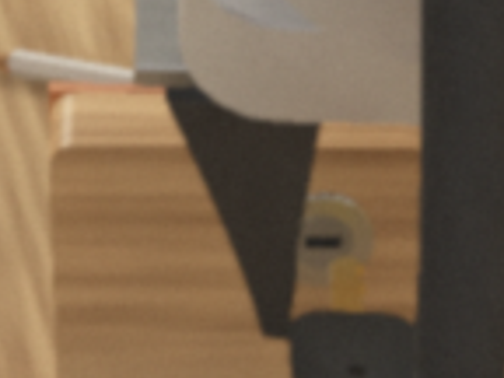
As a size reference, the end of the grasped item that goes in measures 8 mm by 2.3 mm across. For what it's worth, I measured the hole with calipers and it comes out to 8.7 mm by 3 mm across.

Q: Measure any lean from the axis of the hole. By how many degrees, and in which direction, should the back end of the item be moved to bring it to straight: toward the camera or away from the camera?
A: 3°, toward the camera
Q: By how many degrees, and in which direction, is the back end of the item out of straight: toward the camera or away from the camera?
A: 3°, away from the camera
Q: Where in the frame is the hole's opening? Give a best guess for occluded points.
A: x=323, y=242
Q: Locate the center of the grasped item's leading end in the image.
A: x=346, y=261
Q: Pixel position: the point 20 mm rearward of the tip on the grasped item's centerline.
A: x=350, y=311
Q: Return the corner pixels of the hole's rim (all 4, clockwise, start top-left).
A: x=304, y=236, x=342, y=236, x=341, y=247, x=303, y=247
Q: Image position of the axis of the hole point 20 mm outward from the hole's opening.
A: x=328, y=287
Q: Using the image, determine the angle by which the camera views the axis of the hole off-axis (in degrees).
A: 30°
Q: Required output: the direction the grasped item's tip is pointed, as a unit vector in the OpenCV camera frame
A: [-0.05, -0.66, 0.75]
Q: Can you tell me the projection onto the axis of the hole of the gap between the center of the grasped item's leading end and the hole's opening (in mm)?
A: 7.2 mm
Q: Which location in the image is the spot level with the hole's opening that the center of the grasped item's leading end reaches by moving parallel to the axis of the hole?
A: x=344, y=245
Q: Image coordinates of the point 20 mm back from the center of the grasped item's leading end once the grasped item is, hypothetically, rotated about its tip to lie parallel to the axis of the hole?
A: x=353, y=307
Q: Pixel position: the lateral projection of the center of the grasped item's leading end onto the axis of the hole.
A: x=325, y=258
